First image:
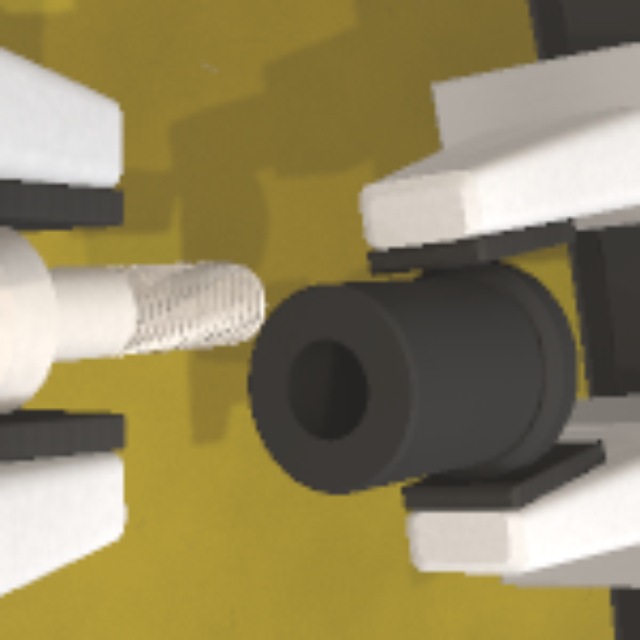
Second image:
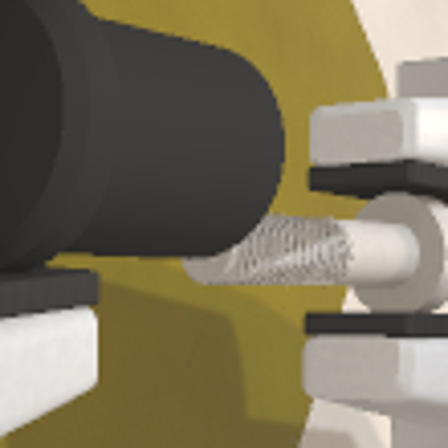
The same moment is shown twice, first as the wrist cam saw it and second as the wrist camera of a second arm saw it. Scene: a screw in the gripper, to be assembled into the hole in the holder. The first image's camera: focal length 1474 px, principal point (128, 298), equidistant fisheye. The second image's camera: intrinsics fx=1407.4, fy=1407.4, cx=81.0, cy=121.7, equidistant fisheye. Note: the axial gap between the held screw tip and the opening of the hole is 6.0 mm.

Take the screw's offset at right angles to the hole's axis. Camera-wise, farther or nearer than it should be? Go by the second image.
Farther
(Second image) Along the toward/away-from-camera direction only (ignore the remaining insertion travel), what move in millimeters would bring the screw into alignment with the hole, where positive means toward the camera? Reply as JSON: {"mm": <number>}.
{"mm": 2.9}
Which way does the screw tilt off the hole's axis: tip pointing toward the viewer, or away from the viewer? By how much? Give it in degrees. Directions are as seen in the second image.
Away, 6 deg
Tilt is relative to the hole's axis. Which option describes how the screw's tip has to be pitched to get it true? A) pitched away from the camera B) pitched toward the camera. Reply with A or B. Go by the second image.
B
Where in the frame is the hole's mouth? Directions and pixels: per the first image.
(326, 390)
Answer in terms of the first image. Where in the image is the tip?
(233, 303)
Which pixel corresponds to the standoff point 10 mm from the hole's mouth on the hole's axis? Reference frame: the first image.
(241, 402)
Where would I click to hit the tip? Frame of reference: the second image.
(205, 247)
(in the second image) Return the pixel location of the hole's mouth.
(198, 152)
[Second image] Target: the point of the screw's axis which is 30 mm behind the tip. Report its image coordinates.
(417, 255)
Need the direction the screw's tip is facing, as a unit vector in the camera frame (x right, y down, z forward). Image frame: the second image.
[-0.73, -0.09, -0.67]
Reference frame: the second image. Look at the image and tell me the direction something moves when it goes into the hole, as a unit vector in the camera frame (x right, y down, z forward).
[-0.66, -0.10, -0.74]
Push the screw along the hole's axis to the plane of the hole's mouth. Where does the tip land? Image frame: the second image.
(157, 244)
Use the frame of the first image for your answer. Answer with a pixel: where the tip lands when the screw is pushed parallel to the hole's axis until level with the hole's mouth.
(284, 300)
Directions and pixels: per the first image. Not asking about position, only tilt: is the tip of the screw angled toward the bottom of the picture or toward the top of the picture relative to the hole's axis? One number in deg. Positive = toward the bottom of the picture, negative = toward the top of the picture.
0
